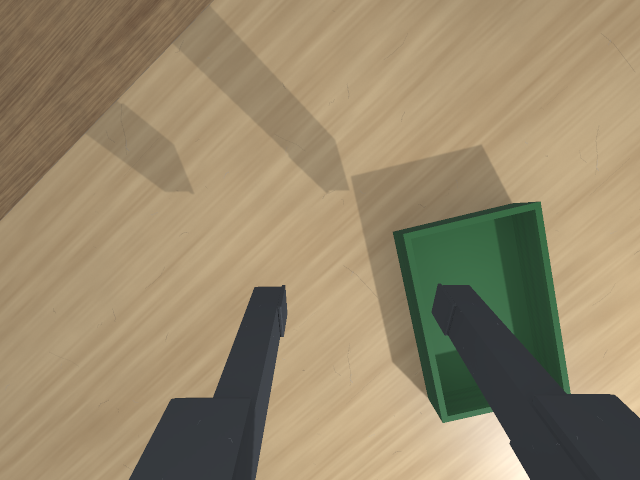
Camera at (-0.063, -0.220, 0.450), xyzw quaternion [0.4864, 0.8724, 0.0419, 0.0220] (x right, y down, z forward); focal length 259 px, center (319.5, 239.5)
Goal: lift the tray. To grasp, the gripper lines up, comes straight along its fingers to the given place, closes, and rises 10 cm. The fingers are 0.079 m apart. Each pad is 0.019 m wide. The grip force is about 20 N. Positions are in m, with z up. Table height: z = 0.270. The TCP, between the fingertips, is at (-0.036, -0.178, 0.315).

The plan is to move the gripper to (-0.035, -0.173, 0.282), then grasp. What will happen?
A finger hits the tray on the way in.

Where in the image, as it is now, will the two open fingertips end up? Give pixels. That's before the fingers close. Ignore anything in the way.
(298, 288) and (417, 287)

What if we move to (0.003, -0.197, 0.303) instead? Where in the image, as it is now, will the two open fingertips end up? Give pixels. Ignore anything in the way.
(226, 332) and (360, 331)

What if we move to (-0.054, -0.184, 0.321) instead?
(292, 267) and (448, 266)

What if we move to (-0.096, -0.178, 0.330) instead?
(348, 203) and (519, 201)

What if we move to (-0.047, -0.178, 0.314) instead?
(296, 281) and (442, 280)
